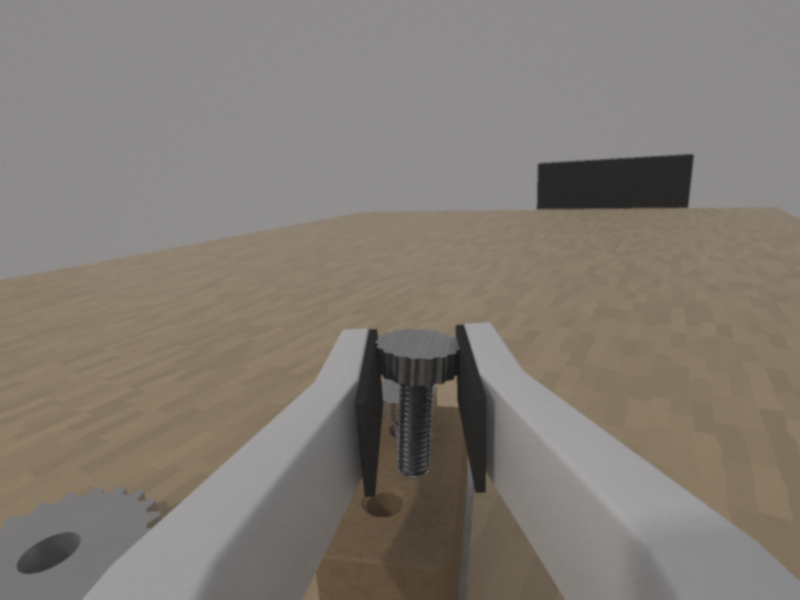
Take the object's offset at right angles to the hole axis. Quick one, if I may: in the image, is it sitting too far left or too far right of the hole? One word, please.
right

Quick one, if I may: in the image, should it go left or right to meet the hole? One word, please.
left

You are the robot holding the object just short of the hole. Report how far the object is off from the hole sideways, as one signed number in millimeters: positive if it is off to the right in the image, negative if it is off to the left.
+7.5 mm

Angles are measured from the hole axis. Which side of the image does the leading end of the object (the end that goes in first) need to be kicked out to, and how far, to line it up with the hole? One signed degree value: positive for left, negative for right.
-5°
